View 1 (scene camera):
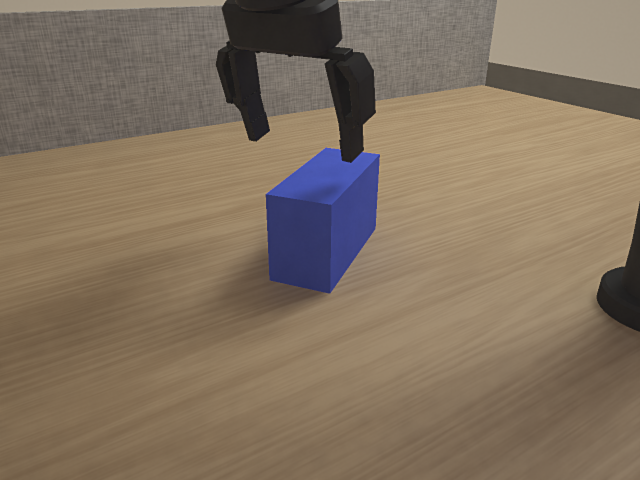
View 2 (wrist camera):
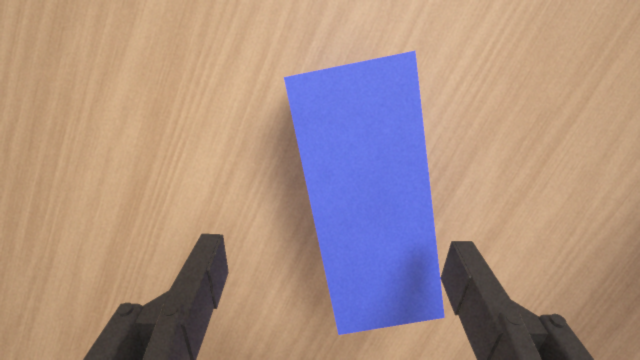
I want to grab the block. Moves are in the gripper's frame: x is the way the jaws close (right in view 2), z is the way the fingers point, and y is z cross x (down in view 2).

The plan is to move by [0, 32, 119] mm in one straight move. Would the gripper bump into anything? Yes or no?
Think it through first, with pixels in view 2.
Path of the gripper's tip: [336, 256] to [329, 182]
Height above the table: 117 mm to -5 mm
After 25 mm, a finger hits the block at [437, 253].
Answer: Yes

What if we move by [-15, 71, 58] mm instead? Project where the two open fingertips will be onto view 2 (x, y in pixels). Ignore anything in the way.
[235, 271] and [377, 275]

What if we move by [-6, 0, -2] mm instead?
[212, 257] and [434, 263]
